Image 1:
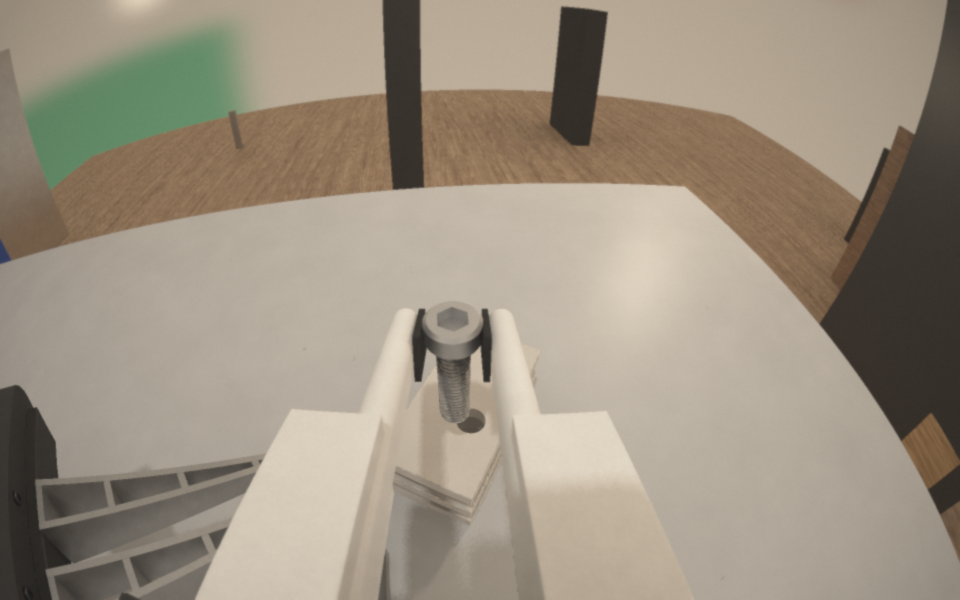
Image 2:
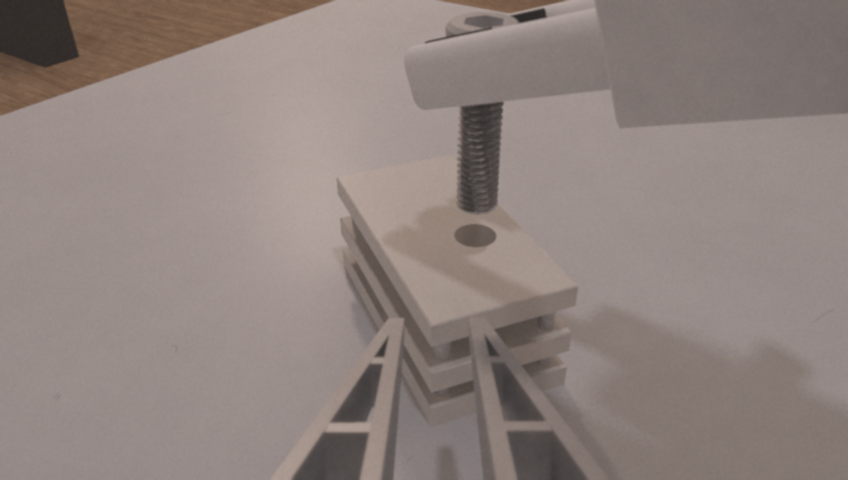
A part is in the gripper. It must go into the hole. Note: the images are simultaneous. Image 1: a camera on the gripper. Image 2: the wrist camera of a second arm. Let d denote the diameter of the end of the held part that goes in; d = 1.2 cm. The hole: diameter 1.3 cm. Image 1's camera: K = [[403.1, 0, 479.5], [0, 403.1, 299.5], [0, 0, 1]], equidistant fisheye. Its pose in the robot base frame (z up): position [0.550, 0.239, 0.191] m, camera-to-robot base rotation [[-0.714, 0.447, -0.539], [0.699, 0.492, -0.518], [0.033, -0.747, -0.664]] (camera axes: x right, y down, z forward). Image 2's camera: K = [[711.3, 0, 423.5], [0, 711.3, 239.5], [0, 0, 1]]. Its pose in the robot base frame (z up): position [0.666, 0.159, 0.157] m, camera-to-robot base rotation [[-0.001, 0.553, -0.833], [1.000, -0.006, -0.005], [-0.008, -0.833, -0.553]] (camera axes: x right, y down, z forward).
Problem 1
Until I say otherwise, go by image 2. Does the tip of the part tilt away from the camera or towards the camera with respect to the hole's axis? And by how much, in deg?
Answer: 0°
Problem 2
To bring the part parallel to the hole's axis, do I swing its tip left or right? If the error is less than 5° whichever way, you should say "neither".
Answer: neither
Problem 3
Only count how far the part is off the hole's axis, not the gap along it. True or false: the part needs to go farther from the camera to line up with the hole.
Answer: True
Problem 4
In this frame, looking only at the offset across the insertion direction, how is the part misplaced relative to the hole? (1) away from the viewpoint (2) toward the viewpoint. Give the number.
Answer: 2
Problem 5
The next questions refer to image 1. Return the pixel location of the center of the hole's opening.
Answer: (470,420)
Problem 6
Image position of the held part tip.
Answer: (454,411)
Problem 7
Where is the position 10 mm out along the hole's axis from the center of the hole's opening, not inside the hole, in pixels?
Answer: (471,408)
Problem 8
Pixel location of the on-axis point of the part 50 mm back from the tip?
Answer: (452,322)
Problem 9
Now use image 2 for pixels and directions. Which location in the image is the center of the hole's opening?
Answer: (475,235)
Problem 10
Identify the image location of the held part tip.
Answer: (476,204)
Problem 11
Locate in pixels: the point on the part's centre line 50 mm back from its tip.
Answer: (483,28)
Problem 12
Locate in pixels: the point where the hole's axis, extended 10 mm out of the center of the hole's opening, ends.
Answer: (476,207)
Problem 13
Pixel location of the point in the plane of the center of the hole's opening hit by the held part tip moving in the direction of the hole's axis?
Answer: (475,251)
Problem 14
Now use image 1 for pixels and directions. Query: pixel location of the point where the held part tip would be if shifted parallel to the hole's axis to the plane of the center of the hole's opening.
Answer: (455,431)
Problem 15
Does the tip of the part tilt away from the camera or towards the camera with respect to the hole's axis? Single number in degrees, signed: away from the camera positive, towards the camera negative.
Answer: 0
